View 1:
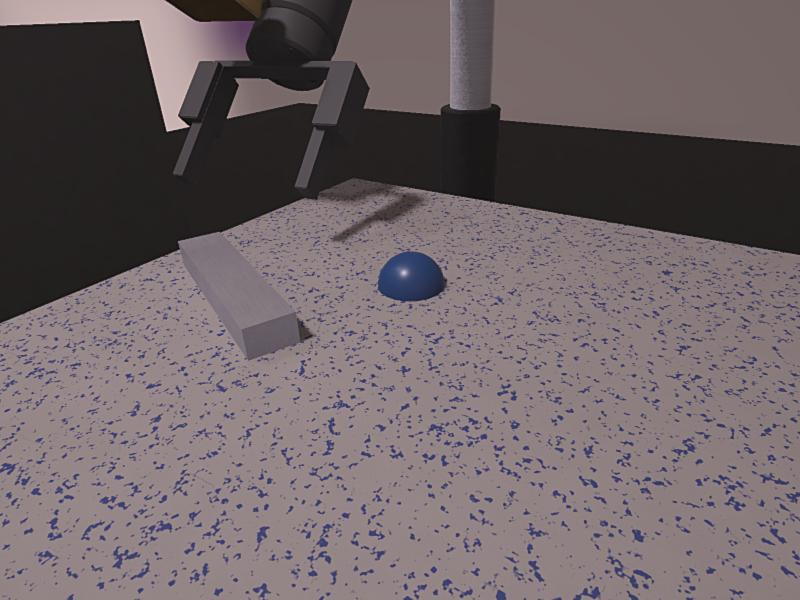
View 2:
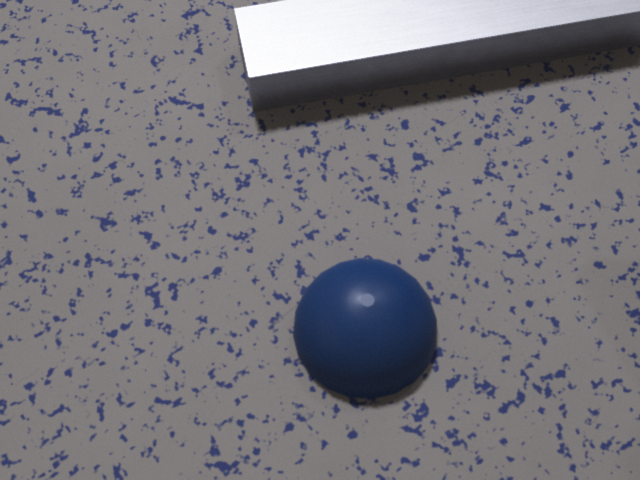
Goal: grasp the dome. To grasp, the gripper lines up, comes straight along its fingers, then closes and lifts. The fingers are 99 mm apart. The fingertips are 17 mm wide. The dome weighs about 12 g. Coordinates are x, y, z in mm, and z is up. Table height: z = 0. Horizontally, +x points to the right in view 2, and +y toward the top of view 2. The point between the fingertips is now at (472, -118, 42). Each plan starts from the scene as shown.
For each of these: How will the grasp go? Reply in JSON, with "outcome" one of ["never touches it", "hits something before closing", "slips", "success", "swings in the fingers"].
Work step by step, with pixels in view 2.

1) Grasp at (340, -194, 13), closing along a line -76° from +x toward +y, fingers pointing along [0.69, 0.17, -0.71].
Open fingertips: (284, 146) and (366, 451)
Their height above the table: 13 mm
Way in: clear.
The fingers overlap it by 5 mm from their tips.
They meet a corner or a slope.
That's too steep for friction to hold.
Answer: {"outcome": "slips"}

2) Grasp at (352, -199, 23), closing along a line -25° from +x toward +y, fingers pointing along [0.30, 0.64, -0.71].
Open fingertips: (207, 223) and (538, 361)
Their height above the table: 23 mm
Way in: clear.
The fingers overlap it by 4 mm from their tips.
They meet a corner or a slope.
That's too steep for friction to hold.
Answer: {"outcome": "slips"}
